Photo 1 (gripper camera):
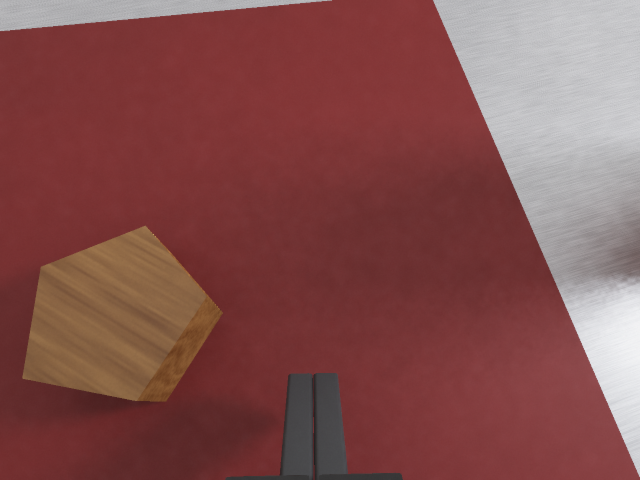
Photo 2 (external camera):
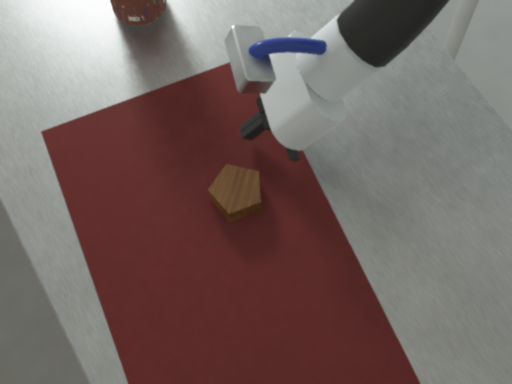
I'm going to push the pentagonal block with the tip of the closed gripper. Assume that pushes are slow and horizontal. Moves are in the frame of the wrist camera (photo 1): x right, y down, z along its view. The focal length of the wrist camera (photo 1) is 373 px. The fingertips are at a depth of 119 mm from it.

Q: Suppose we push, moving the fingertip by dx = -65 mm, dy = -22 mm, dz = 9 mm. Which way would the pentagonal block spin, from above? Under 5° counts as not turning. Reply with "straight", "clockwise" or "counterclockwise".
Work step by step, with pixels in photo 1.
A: The push goes from (313, 390) to (124, 315).
In photo 1, it goes mostly left.
The center of mass is at (128, 316). Projected to the push's height, it's at (124, 315).
The push's line passes through the center of mass.
Pushing left, through the center of mass, slides it with almost no turn.
Answer: straight

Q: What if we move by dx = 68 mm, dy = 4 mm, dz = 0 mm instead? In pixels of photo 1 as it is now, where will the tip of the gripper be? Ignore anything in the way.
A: (526, 404)

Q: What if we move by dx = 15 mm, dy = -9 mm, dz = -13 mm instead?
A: (364, 379)

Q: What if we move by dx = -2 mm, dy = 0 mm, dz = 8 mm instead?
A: (309, 380)
